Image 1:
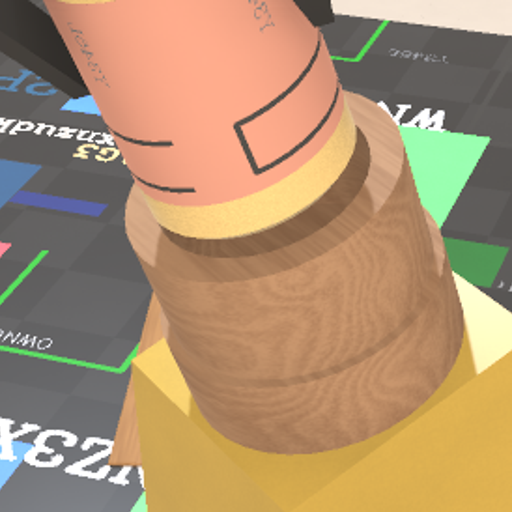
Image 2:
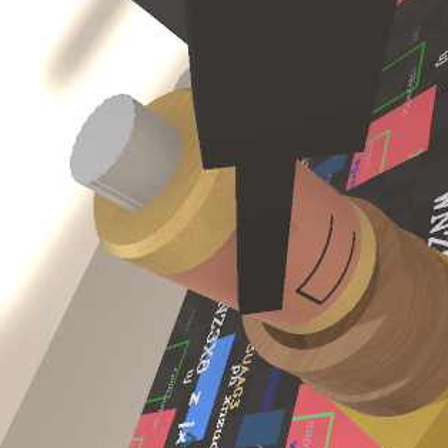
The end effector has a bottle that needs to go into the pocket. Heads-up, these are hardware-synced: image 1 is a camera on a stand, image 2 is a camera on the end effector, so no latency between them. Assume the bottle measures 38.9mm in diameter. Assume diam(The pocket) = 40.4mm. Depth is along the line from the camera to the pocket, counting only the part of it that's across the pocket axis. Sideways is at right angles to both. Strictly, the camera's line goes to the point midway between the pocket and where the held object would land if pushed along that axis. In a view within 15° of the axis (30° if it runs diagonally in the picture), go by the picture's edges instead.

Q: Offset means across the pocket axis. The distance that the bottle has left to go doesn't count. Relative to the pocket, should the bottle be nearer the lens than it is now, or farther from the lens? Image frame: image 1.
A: Farther
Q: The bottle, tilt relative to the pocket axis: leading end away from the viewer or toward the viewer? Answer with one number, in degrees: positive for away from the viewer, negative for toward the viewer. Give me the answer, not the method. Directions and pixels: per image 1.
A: -2
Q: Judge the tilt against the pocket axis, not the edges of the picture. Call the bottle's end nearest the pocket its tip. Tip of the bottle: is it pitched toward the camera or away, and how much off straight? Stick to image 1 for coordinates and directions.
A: Toward, 2°
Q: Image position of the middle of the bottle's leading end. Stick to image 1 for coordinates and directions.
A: x=254, y=171
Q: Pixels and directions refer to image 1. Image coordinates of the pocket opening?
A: x=261, y=180
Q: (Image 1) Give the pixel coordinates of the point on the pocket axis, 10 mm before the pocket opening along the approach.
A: x=245, y=136
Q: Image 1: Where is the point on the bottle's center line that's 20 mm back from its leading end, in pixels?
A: x=213, y=78
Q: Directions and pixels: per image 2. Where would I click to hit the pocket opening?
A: x=314, y=279
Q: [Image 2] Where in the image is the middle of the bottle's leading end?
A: x=315, y=266
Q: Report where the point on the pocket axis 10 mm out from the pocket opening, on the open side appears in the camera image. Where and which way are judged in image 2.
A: x=293, y=265
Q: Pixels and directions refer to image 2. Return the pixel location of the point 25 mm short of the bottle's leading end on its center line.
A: x=257, y=231
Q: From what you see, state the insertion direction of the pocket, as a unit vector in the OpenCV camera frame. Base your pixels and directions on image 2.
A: [0.63, 0.41, 0.66]
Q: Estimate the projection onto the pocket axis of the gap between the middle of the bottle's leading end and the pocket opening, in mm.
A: 5.0 mm
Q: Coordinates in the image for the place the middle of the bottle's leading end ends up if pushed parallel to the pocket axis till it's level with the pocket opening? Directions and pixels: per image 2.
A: x=325, y=273
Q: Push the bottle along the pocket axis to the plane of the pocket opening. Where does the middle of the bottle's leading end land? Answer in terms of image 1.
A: x=262, y=193
